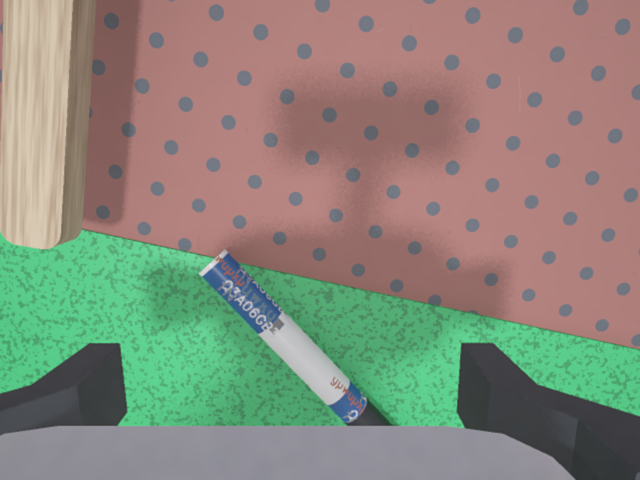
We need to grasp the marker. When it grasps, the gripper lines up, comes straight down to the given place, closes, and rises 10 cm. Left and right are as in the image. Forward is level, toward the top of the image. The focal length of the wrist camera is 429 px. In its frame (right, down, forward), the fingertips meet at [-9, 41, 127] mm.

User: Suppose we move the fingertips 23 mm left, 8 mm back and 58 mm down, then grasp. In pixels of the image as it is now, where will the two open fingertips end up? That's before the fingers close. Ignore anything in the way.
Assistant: [134, 324] and [363, 324]

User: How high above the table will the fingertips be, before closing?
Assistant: 24 mm

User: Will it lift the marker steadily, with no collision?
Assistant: No.

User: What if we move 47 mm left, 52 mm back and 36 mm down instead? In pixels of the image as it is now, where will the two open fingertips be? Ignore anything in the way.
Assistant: [61, 448] and [306, 448]

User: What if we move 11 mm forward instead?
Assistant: [120, 344] and [461, 344]

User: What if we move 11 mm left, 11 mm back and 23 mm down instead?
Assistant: [126, 372] and [406, 372]

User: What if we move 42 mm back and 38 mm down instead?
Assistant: [176, 425] and [422, 425]
